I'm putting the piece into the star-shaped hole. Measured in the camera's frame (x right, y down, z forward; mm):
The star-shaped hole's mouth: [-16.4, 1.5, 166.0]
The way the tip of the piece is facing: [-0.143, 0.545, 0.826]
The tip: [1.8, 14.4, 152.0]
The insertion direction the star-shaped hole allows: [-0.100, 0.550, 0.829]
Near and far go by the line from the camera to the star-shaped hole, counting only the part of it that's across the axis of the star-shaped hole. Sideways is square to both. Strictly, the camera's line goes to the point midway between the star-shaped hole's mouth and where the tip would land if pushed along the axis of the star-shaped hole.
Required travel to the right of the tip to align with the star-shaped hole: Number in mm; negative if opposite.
-19

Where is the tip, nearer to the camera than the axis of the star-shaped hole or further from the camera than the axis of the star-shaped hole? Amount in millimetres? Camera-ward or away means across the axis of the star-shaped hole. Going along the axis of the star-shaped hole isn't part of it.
Nearer, 17 mm

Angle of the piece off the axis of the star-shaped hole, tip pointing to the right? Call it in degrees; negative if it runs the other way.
-2
